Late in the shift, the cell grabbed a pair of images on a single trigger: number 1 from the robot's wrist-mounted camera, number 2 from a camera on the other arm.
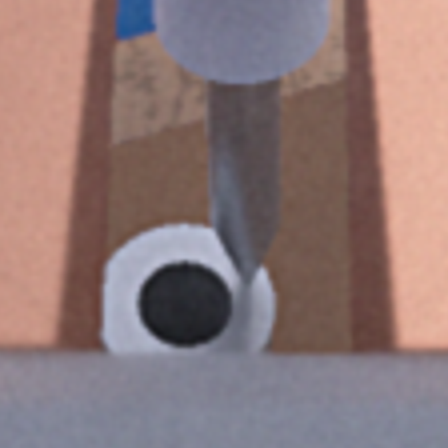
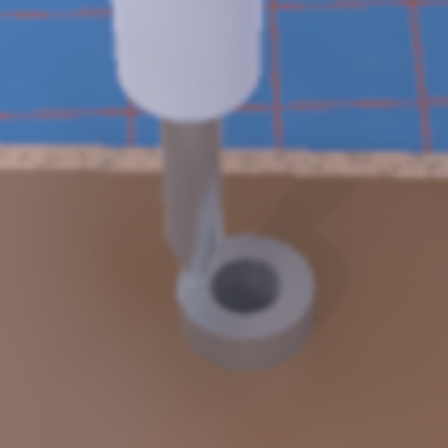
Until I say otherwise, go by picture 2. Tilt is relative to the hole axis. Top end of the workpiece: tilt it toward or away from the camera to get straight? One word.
away
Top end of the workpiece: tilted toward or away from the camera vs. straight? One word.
toward
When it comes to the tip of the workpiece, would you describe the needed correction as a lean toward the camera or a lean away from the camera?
Toward
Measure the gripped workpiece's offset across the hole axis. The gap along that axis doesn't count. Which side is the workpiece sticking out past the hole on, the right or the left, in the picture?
left
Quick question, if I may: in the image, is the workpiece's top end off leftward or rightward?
It is off 1.7° rightward.
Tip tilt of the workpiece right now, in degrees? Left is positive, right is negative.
+1.7°
